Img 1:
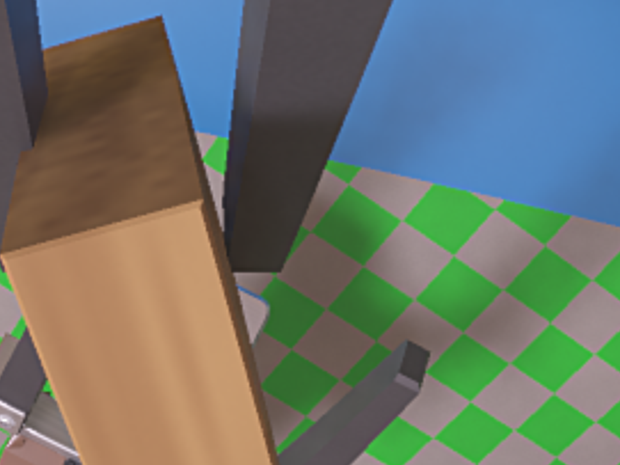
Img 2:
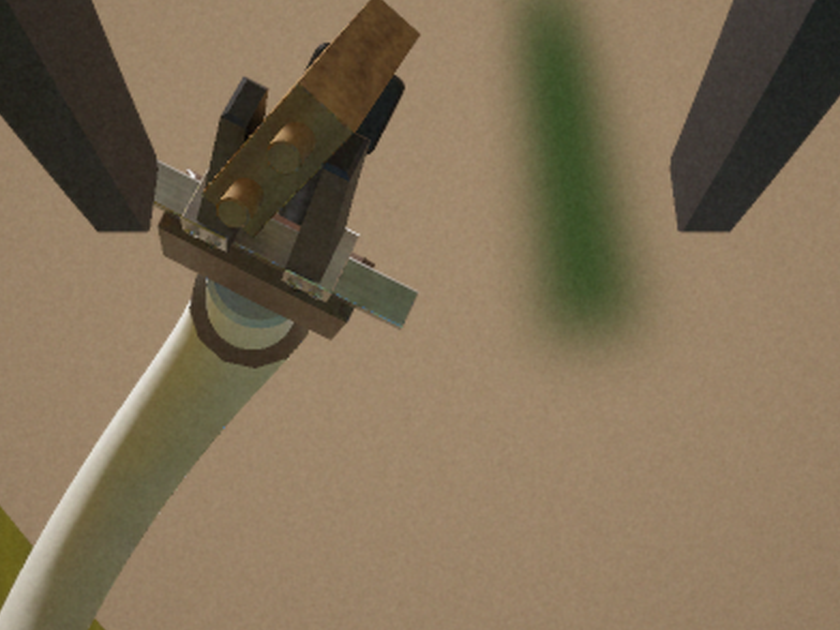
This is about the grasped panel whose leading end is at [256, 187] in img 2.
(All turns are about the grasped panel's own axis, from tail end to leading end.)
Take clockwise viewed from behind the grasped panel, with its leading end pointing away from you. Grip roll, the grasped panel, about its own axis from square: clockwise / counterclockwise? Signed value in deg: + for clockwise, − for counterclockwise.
-16
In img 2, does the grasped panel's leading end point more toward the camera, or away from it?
toward
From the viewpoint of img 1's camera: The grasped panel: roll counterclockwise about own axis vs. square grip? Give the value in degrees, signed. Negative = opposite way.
+16
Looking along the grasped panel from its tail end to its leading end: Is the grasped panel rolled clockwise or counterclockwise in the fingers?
counterclockwise
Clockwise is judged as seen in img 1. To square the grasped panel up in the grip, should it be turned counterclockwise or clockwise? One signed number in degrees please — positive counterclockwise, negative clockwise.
-16
